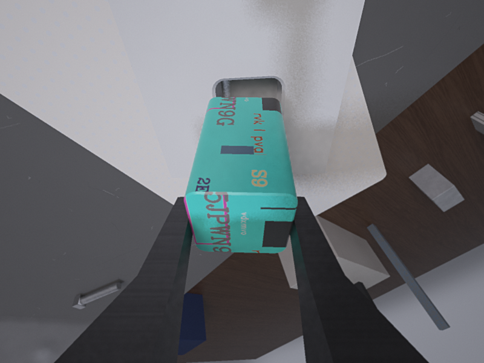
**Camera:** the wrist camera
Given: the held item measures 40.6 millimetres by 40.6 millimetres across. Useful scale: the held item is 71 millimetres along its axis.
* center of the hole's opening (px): (249, 112)
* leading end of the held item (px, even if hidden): (244, 128)
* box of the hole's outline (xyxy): [213, 78, 282, 139]
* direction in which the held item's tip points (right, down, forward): [0.03, -0.71, 0.70]
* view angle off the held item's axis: 33 degrees
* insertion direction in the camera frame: [0.02, -0.69, 0.72]
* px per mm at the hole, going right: 1.4
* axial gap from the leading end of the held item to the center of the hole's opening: 27.9 mm
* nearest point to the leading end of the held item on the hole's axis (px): (249, 134)
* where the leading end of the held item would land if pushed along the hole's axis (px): (244, 106)

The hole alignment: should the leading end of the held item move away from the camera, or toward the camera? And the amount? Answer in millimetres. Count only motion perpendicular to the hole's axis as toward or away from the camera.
away, 3.9 mm

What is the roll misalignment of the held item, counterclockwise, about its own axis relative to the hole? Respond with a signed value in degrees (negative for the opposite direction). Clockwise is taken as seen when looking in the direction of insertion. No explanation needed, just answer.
-4

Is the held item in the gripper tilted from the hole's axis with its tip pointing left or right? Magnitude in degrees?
0 degrees

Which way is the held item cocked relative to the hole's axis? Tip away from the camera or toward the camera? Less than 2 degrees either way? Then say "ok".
ok
